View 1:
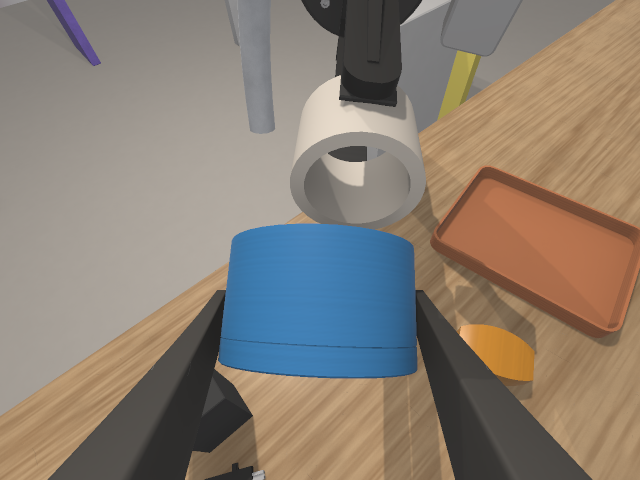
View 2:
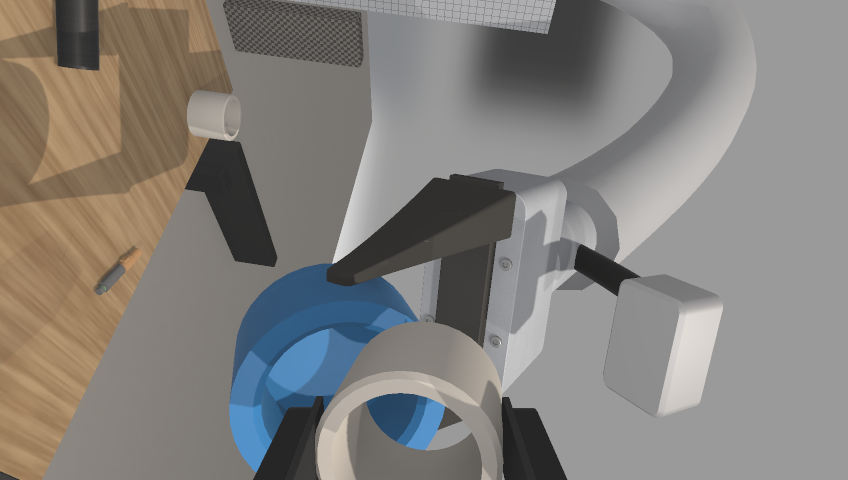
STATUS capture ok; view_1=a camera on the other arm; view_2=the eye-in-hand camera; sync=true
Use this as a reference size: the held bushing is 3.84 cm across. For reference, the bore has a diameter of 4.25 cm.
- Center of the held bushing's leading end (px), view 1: [356, 189]
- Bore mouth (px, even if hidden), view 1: [322, 250]
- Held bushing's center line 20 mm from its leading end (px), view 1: [356, 146]
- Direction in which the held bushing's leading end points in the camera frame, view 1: [-0.07, 0.80, -0.60]
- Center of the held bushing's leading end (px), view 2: [424, 394]
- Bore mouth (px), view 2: [343, 403]
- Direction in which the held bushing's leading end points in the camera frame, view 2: [0.12, -0.19, 0.97]
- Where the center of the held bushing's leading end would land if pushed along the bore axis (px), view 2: [410, 369]
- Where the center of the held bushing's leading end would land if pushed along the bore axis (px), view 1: [355, 237]

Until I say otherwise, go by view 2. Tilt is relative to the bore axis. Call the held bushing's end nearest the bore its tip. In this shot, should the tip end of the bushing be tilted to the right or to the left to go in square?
It should be tilted to the left.

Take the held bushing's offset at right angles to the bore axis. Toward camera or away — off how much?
1.5 mm toward the camera.

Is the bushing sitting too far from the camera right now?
No

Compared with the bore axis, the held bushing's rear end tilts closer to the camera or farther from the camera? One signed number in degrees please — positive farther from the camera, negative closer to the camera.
-10.4

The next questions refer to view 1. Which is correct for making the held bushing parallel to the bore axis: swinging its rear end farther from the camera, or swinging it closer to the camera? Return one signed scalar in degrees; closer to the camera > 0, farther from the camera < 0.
+22.5

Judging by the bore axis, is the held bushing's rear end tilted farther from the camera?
Yes
